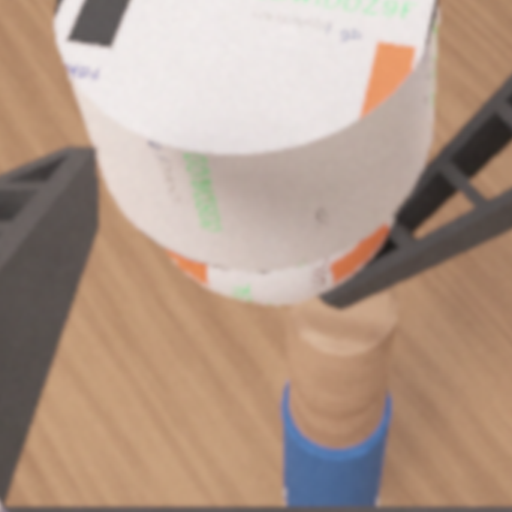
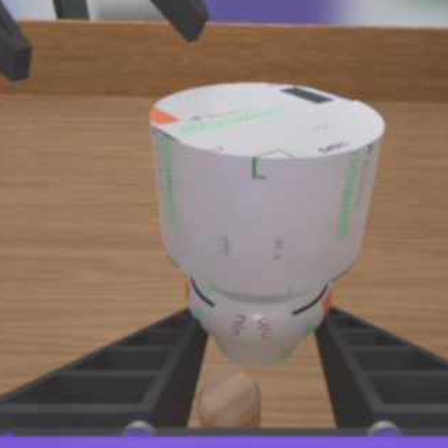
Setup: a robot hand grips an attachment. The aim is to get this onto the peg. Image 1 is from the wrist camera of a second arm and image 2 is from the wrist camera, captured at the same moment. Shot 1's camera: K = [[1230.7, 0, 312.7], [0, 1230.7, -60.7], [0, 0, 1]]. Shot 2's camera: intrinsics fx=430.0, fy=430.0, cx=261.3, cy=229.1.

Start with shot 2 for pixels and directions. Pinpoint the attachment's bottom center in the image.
[256, 334]
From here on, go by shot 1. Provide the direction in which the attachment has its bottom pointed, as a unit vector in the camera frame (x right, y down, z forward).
[0.05, 0.66, 0.75]
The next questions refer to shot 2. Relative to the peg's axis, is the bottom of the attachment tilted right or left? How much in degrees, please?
left, 1.5°
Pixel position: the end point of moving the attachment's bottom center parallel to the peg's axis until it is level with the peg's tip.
[256, 372]
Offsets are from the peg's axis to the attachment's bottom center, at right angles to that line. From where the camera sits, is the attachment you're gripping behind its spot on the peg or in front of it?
Behind
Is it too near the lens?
No
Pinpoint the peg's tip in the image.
[229, 392]
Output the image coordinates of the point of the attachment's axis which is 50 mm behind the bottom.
[263, 198]
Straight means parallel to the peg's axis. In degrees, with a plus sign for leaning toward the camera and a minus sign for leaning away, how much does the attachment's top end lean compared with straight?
-3.2°
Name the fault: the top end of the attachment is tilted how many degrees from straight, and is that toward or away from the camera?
3.2 degrees away from the camera
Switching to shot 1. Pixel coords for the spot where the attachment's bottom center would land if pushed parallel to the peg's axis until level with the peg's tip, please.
[282, 285]
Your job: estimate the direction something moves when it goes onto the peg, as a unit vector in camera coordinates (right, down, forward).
[-0.01, 0.67, 0.74]
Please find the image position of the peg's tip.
[343, 296]
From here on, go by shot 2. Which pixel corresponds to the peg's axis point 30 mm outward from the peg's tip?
[226, 333]
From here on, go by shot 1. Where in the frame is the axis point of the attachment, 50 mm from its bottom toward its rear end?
[259, 81]
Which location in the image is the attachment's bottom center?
[281, 235]
